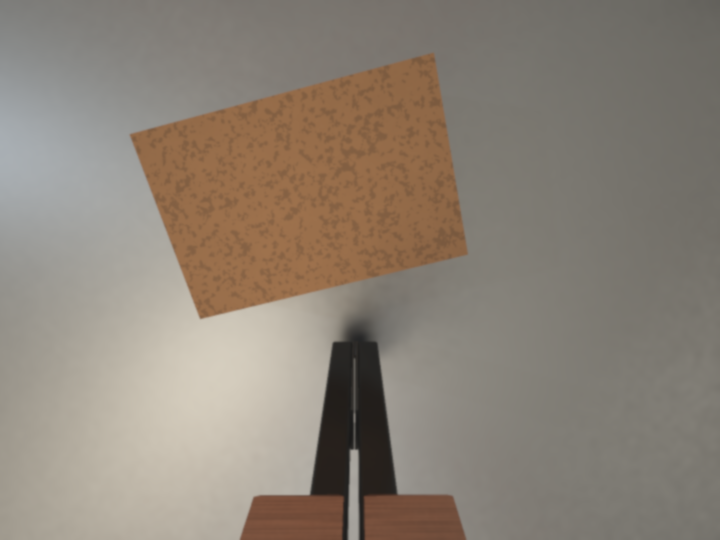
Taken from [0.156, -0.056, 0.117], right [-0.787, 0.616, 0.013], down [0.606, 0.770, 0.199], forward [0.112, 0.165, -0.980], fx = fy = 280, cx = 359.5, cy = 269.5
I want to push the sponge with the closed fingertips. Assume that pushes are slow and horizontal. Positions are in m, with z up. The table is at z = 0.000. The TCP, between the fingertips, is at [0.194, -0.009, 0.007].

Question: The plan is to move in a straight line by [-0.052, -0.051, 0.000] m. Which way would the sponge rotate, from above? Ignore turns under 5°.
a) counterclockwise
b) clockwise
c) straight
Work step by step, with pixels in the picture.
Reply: The push goes from [354, 356] to [378, 180].
In the picture, it goes mostly up.
The center of mass is at [313, 199].
The push's line passes right of the center of mass.
Pushing up, right of the center of mass, turns it counterclockwise.
Answer: a

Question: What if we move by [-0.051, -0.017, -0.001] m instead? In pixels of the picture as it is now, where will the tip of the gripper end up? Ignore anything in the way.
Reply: [427, 252]
